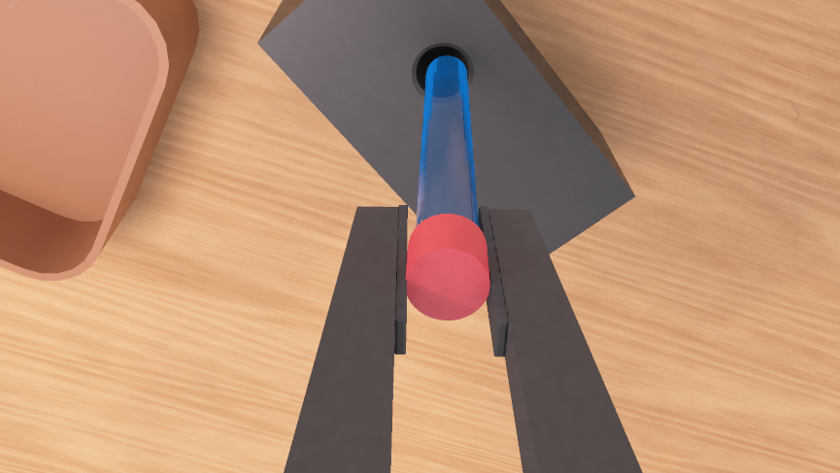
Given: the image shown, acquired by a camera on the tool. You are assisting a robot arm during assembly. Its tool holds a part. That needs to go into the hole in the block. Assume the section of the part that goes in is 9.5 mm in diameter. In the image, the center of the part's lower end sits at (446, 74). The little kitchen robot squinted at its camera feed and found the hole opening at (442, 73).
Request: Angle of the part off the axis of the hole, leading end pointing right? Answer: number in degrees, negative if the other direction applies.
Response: 2
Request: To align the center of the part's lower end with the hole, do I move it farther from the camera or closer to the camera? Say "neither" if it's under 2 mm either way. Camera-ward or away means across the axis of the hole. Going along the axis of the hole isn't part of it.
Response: Farther
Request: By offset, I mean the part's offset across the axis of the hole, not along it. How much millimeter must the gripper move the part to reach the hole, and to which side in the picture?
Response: 0.9 mm to the left
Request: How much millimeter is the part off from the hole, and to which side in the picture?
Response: 0.9 mm to the right
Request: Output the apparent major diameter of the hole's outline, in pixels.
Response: 54
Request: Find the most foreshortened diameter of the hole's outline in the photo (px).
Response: 52
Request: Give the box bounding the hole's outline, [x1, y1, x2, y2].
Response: [415, 47, 469, 99]
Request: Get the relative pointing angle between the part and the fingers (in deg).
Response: 2
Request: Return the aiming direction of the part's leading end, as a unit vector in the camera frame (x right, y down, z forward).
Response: [0.05, -0.49, 0.87]
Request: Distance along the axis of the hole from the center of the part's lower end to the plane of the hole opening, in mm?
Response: 11.8 mm
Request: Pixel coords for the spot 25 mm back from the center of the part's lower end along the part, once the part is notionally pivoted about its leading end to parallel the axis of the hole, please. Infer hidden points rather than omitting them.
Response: (451, 113)
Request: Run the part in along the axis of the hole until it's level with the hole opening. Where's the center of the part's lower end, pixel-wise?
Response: (444, 59)
